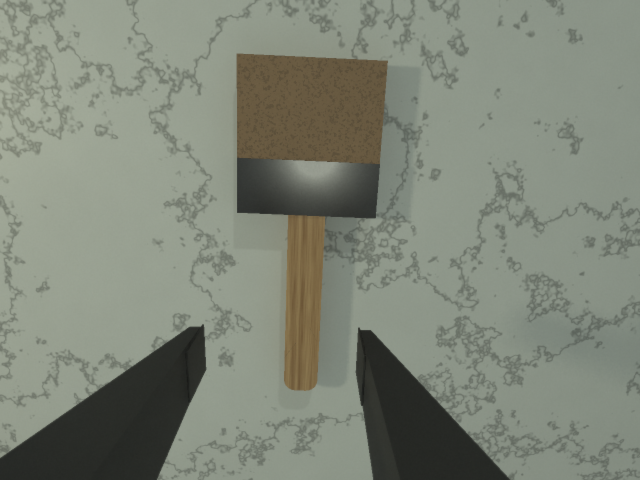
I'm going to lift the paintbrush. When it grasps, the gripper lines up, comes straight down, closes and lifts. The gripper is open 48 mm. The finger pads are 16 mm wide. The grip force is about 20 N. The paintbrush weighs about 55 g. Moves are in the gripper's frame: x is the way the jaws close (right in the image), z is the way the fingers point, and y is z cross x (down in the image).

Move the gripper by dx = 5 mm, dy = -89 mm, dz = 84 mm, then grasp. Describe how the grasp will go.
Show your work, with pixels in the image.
Open fingertips: [257, 83] and [360, 86]
Their height above the table: 5 mm
Way in: a finger hits the paintbrush at [364, 65].
Answer: A finger hits the paintbrush on the way in.
